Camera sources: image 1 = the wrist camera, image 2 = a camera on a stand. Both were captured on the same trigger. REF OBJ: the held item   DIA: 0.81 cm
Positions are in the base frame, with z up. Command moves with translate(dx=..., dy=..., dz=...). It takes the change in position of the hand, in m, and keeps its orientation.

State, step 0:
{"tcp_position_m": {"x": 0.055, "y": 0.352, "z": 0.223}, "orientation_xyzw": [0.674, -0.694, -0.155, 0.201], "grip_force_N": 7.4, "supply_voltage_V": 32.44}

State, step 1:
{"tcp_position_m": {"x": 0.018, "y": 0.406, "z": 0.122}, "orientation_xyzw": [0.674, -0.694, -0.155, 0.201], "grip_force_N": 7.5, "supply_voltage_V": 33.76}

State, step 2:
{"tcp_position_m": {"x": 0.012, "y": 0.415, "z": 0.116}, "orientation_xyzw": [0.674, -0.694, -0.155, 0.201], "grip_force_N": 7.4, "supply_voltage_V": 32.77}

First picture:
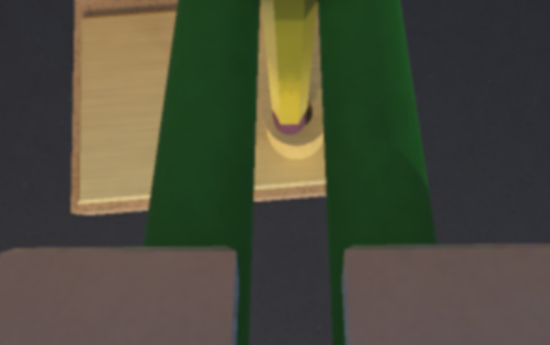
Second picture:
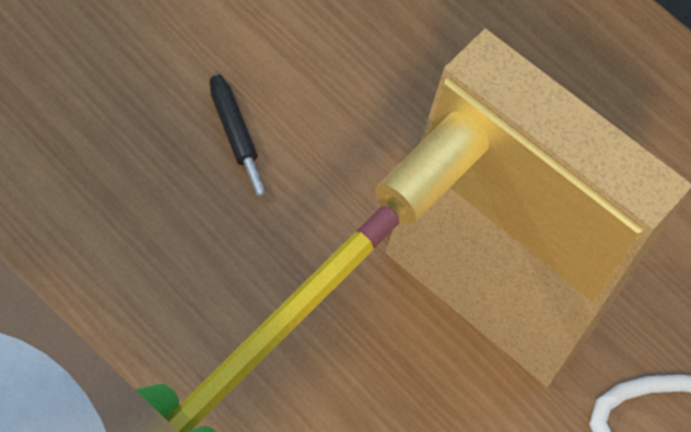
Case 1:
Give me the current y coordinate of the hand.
0.415
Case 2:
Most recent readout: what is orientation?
[0.674, -0.694, -0.155, 0.201]
